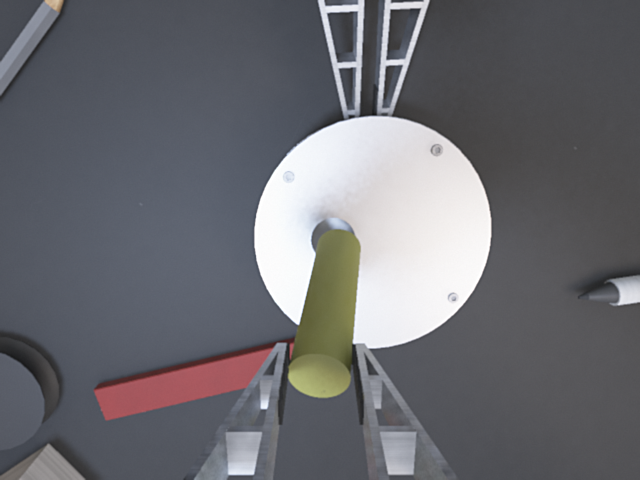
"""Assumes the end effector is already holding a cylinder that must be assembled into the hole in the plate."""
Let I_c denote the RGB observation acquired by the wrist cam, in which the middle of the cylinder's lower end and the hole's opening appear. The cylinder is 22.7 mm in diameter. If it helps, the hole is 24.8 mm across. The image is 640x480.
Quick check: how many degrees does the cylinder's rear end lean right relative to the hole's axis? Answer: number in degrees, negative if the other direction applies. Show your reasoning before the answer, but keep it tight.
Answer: Tip at (339, 247)
50 mm back along its center line: (329, 311)
If it were straight, that would be at (349, 277)
The difference has a component of 19.0 px left
At about 2.39 px/mm, that's 19.0 / 2.39 = 7.9 mm
Its rear end leans asin(7.9 / 50) = 9° that way, so its tip points right
So: -9

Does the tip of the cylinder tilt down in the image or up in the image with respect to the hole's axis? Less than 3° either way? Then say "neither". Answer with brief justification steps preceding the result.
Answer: Tip at (339, 247)
50 mm back along its center line: (329, 311)
If it were straight, that would be at (349, 277)
The difference has a component of 36.3 px down in the image
At about 2.26 px/mm, that's 36.3 / 2.26 = 16.1 mm
Its rear end leans asin(16.1 / 50) = 19° that way, so its tip points up in the image
So: Up

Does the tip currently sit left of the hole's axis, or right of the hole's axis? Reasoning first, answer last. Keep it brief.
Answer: Tip at (339, 247), hole at (333, 240)
Gap along the axis ≈ 12.3 mm
Pushed straight in, it lands at (337, 242)
Its miss has a component of 3.9 px right
Scale that way ≈ 1.83 px/mm
Offset = 3.9 / 1.83 = 2.1 mm
So: Right

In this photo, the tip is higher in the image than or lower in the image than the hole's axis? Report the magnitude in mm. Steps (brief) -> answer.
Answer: Tip at (339, 247), hole at (333, 240)
Gap along the axis ≈ 12.3 mm
Pushed straight in, it lands at (337, 242)
Its miss has a component of 2.2 px down in the image
Scale that way ≈ 1.78 px/mm
Offset = 2.2 / 1.78 = 1.2 mm
So: 1.2 mm lower
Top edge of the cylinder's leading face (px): (338, 229)
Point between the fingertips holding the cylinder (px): (321, 352)
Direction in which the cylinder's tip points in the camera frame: [0.12, -0.53, 0.84]
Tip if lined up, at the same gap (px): (334, 245)
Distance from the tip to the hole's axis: 2.5 mm
